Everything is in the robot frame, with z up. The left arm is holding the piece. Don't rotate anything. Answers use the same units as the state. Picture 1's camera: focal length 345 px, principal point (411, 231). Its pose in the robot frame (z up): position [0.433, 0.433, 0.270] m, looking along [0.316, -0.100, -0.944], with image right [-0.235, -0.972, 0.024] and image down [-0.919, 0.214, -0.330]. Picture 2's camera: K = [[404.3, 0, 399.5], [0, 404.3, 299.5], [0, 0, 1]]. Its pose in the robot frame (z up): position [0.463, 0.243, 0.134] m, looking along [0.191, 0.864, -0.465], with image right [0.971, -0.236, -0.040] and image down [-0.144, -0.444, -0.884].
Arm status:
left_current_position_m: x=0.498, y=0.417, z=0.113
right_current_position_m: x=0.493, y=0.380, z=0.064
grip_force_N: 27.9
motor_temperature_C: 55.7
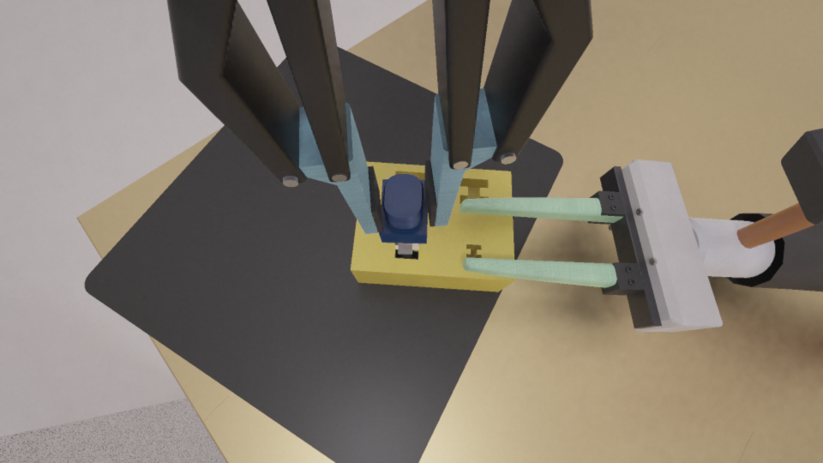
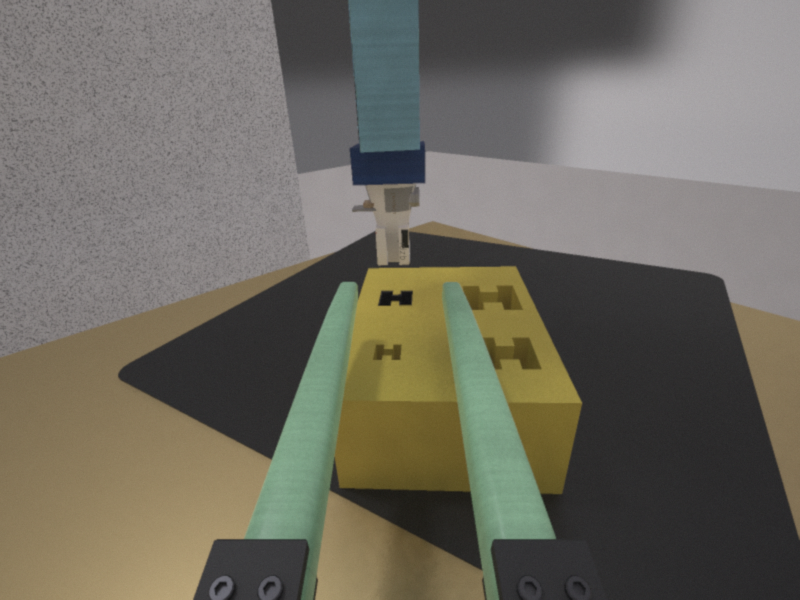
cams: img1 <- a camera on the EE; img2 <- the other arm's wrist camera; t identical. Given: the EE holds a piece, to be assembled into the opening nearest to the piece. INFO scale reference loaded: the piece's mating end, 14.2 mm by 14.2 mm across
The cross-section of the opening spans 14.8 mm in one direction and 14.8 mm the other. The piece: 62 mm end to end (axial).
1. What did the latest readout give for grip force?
27.9 N
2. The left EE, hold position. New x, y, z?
x=0.498, y=0.417, z=0.113
